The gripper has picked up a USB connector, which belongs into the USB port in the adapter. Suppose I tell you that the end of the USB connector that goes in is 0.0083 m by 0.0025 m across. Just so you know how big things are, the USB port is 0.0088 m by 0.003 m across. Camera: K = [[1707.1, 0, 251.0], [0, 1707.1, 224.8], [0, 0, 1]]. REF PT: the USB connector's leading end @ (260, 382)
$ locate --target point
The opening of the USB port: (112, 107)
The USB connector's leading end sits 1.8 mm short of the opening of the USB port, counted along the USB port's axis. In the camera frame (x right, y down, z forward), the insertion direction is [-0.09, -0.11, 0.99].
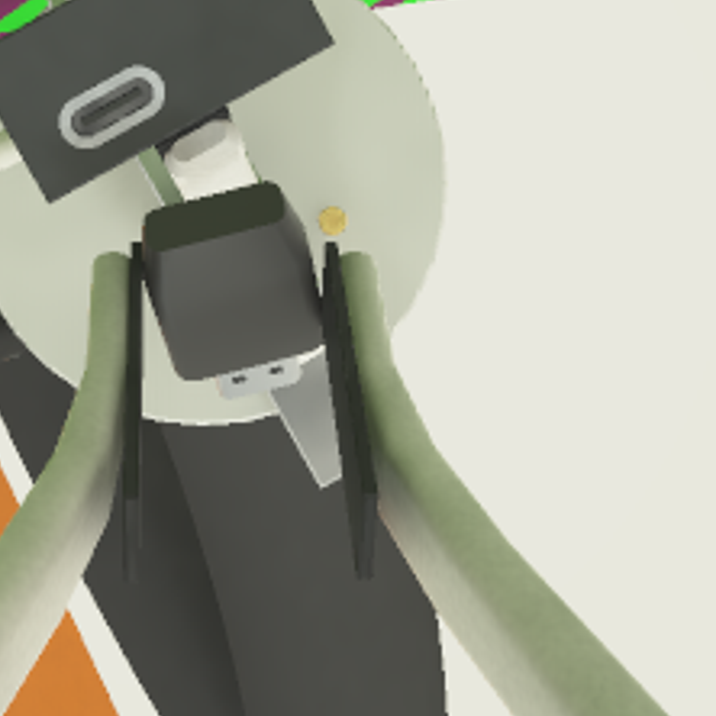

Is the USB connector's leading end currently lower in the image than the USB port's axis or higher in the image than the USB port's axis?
lower
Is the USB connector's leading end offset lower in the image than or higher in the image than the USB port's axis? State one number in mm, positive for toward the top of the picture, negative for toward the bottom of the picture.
-26.9
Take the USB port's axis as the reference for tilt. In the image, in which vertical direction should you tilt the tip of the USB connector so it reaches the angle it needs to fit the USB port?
Up
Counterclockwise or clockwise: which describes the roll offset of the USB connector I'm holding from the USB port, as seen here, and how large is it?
Clockwise, 16°.
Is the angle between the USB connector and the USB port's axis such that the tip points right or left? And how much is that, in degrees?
12° right
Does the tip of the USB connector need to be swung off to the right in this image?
No.
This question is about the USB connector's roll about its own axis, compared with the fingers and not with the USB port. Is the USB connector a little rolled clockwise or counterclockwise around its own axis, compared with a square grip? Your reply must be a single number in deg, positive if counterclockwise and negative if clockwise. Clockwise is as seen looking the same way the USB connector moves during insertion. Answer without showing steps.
10
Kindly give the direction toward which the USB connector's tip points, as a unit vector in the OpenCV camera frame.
[0.15, 0.60, 0.78]
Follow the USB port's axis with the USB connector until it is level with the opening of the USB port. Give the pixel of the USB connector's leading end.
(258, 378)
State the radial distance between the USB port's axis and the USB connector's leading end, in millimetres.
30.5
